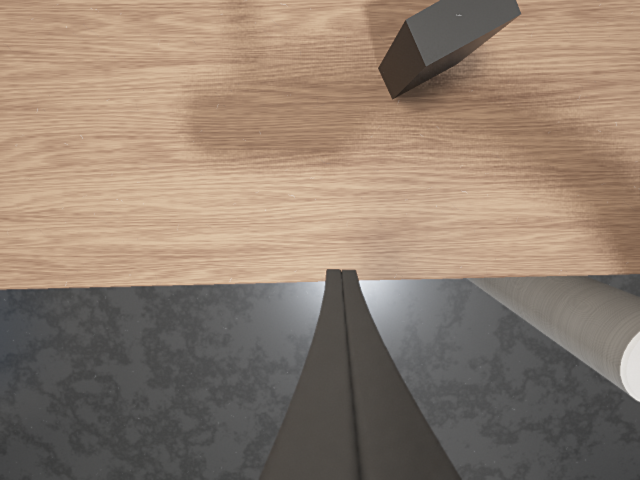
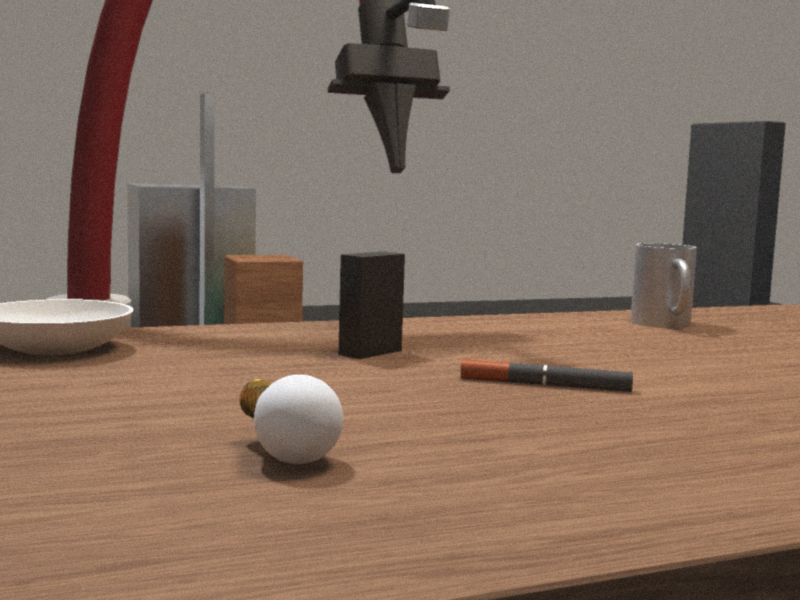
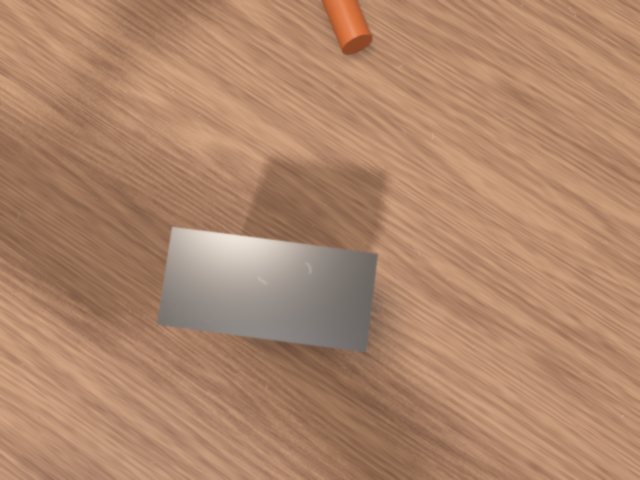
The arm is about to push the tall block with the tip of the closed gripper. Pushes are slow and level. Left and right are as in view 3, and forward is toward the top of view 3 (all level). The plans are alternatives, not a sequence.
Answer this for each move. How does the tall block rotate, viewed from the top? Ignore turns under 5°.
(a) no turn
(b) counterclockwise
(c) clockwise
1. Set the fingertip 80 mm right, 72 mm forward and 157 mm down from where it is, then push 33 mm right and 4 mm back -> a
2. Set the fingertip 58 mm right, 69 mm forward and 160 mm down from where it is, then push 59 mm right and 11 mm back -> b
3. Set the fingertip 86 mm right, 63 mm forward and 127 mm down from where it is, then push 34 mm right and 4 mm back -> b
